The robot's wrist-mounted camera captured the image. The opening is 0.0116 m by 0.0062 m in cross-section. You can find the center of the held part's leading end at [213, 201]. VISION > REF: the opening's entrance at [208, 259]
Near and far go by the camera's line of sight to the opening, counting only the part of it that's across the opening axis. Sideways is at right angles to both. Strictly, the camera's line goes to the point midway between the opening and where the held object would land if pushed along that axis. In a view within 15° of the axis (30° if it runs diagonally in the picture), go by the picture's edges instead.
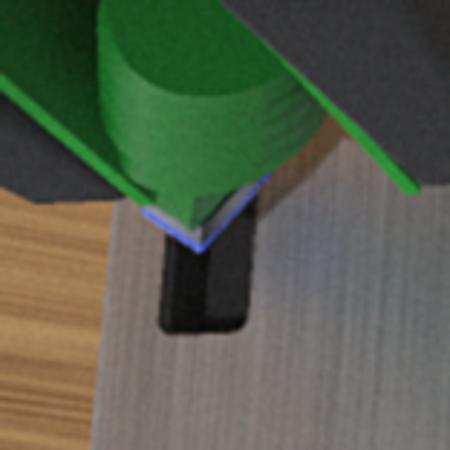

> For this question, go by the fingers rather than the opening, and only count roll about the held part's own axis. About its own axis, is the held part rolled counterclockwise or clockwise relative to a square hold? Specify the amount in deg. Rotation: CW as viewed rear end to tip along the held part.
Clockwise, 31 degrees
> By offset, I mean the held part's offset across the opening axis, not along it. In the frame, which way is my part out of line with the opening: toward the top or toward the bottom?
top
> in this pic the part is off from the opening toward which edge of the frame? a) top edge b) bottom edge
a
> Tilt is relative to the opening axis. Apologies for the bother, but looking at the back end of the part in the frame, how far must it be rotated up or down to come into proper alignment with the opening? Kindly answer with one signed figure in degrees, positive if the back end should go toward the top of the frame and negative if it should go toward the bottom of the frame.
-18°
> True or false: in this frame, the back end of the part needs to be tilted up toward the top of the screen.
False
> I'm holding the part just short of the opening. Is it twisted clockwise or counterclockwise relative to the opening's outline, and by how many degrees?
Clockwise, 31 degrees.
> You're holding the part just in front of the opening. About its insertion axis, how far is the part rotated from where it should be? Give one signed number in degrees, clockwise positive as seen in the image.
+31°
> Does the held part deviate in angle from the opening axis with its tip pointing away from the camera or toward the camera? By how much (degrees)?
Away, 26 degrees
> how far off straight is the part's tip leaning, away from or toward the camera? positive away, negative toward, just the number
+26°
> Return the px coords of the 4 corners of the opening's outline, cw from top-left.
[176, 194], [252, 190], [241, 326], [164, 329]
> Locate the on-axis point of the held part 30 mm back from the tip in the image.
[230, 35]
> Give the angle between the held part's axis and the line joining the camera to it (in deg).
22 degrees
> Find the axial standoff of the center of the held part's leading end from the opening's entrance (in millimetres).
3 mm
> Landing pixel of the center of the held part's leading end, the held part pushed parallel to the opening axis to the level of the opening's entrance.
[234, 217]
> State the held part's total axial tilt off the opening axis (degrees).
31 degrees
